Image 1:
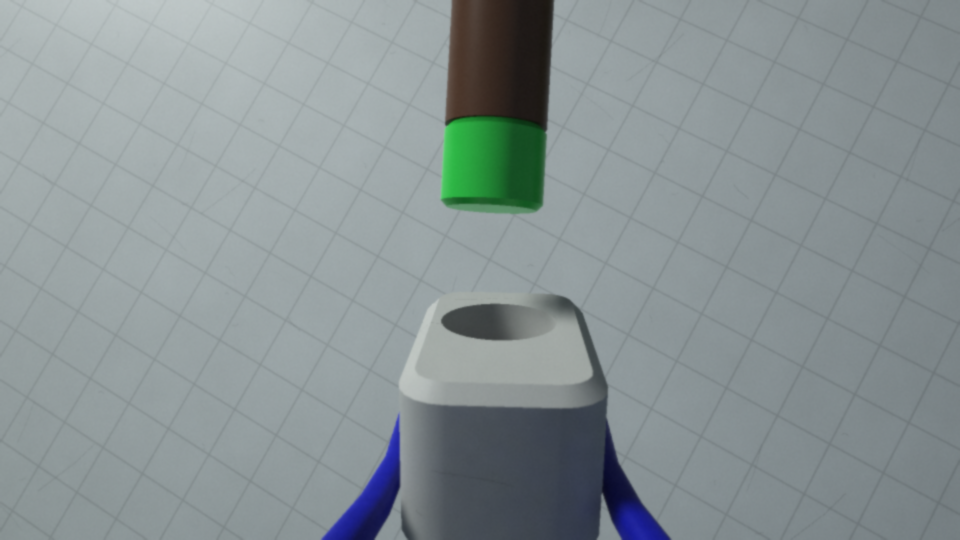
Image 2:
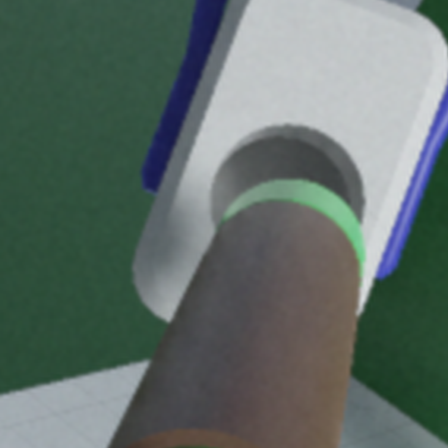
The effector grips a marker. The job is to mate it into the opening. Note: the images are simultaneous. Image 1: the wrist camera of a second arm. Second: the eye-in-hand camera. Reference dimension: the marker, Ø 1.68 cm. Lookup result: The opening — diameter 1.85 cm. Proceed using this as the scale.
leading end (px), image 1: (491, 209)
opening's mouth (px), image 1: (498, 320)
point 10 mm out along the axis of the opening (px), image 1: (499, 260)
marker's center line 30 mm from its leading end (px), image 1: (501, 26)
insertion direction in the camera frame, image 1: [-0.02, 0.97, 0.24]
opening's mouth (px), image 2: (287, 201)
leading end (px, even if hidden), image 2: (289, 252)
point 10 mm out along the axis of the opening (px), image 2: (292, 198)
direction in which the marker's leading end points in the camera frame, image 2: [0.13, -0.19, 0.97]
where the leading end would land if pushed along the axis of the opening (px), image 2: (281, 254)
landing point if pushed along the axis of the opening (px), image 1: (489, 308)
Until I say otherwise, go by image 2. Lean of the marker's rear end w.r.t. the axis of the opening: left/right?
left
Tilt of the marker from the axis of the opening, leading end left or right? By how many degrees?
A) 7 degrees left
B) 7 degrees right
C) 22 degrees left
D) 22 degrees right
B
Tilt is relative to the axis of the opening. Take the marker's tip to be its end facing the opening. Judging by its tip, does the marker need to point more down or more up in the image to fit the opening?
down
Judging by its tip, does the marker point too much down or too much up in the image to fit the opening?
up
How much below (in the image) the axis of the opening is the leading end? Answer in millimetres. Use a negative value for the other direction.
6.3
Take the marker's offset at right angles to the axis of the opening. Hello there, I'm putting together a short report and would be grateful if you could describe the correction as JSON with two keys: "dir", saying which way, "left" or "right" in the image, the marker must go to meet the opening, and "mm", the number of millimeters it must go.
{"dir": "right", "mm": 0.7}
